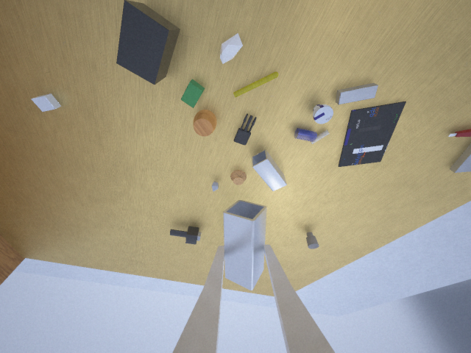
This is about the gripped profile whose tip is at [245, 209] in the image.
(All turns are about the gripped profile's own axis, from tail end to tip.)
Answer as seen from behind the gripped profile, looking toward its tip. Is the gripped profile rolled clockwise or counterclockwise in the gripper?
counterclockwise
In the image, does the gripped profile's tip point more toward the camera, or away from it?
toward
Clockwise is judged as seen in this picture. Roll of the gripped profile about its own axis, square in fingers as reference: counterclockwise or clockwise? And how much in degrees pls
30.5 degrees clockwise
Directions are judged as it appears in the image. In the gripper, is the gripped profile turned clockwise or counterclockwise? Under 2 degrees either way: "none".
clockwise
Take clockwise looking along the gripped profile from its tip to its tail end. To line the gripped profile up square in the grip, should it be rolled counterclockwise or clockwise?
counterclockwise
